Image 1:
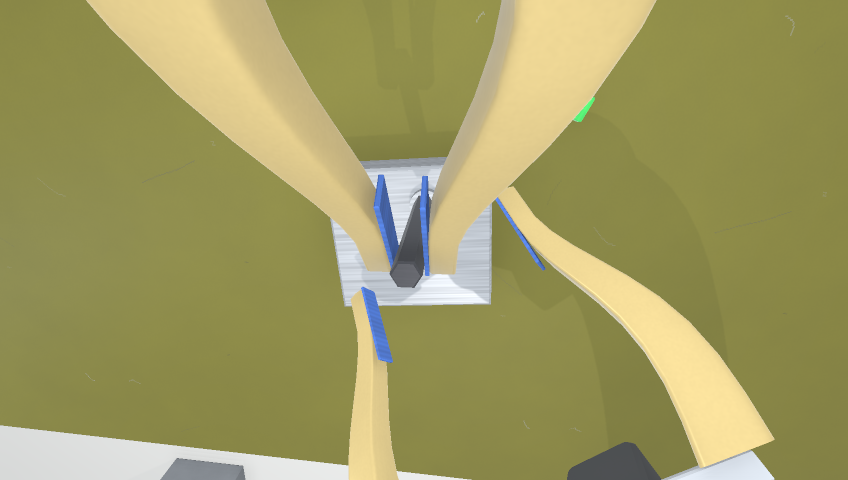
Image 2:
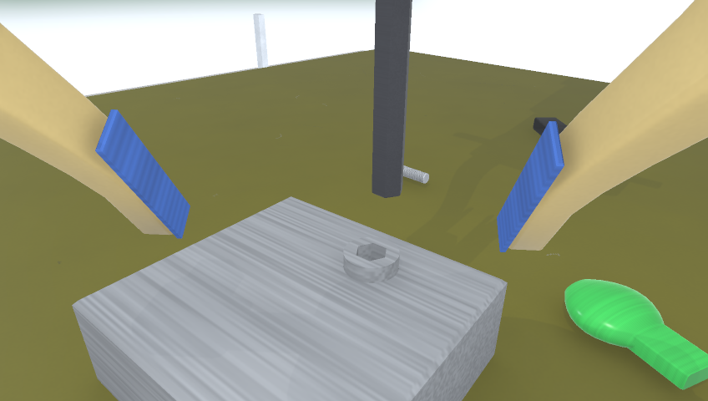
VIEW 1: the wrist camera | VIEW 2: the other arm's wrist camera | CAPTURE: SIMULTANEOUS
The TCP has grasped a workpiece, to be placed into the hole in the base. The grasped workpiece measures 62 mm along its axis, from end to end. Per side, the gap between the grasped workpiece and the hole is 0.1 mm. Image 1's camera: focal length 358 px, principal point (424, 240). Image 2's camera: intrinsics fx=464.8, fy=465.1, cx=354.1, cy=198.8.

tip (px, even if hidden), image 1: (423, 203)
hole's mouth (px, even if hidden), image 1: (425, 206)
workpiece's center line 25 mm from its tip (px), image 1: (418, 224)
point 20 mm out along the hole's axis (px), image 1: (422, 220)
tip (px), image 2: (387, 191)
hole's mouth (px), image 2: (371, 251)
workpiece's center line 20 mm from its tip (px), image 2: (390, 111)
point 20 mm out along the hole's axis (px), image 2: (372, 178)
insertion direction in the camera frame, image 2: [0.00, 0.89, 0.45]
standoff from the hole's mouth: 15 mm
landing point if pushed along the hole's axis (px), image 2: (385, 243)
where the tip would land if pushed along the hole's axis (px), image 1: (426, 194)
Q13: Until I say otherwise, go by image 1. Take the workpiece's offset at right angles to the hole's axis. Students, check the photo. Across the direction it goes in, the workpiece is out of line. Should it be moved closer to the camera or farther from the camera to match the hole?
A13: Farther
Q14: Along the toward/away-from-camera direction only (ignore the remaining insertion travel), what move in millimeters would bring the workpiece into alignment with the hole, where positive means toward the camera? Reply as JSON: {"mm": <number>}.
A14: {"mm": -5}
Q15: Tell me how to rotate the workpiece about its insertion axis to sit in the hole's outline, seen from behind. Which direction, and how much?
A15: Counterclockwise, 4 degrees
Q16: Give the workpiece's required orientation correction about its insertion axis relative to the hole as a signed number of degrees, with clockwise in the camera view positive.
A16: -4°
